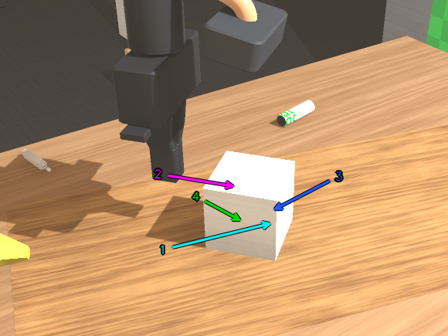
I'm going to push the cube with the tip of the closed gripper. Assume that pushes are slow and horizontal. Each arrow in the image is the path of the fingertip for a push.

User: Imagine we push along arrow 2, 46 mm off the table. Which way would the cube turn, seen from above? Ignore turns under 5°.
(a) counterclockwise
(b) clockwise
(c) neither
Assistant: c
